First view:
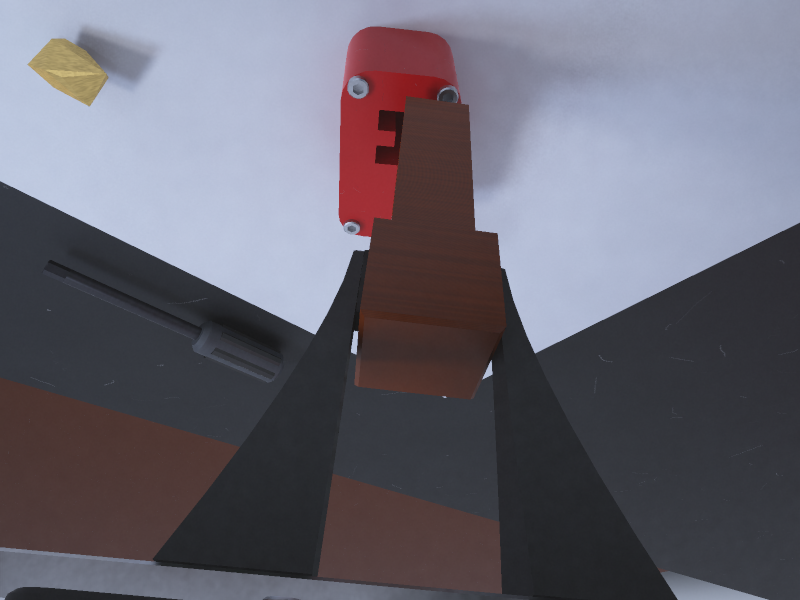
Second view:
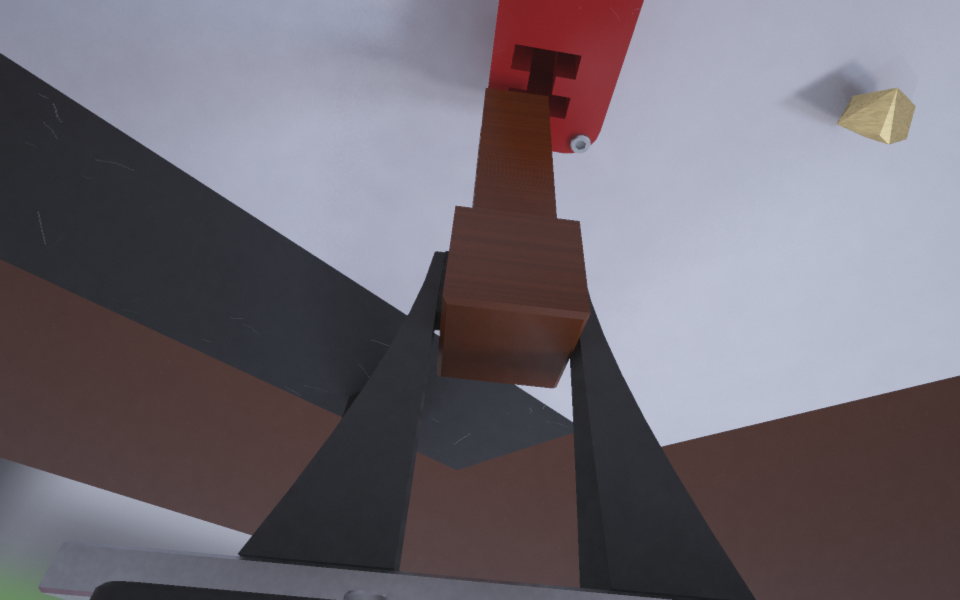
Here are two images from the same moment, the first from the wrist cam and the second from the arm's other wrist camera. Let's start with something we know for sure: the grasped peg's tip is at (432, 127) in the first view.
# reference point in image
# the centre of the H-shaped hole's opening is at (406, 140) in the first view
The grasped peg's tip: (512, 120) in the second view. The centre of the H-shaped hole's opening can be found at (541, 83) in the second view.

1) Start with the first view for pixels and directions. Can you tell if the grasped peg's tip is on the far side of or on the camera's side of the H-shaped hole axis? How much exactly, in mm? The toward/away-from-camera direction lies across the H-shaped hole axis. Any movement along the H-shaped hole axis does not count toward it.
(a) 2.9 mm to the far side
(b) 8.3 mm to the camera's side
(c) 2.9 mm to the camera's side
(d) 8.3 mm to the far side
b

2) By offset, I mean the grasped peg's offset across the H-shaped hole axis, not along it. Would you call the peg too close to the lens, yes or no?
Yes

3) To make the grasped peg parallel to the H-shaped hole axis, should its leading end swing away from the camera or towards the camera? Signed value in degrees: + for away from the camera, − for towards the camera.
-1

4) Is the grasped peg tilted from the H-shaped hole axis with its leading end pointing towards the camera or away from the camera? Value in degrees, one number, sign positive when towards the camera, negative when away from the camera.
-1

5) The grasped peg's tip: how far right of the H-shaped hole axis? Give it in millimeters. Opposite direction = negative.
+8.9

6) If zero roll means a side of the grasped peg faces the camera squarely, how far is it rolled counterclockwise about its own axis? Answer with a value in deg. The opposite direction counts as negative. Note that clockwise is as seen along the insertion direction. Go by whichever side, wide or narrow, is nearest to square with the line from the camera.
-7
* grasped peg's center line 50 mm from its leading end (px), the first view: (428, 230)
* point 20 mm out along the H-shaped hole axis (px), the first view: (408, 175)
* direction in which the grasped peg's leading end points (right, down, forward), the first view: [0.07, -0.76, 0.65]
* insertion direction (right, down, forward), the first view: [-0.01, -0.76, 0.65]
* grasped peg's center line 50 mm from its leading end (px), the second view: (509, 220)
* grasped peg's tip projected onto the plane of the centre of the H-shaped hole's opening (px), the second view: (514, 108)
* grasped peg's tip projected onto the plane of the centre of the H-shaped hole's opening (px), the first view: (431, 116)

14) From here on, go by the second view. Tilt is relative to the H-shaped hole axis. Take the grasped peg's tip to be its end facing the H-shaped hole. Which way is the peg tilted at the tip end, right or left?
Left

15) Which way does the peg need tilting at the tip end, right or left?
Right
